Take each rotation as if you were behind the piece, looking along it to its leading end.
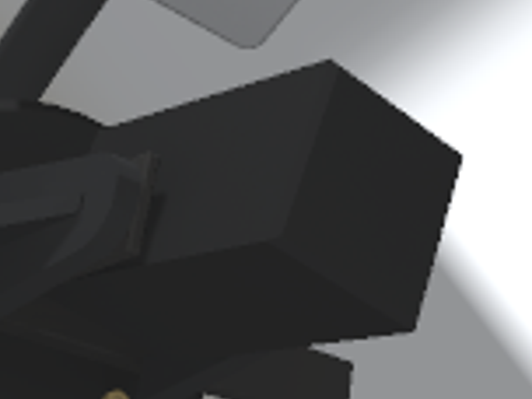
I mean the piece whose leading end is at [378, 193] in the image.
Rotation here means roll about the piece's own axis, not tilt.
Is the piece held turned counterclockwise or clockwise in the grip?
Counterclockwise
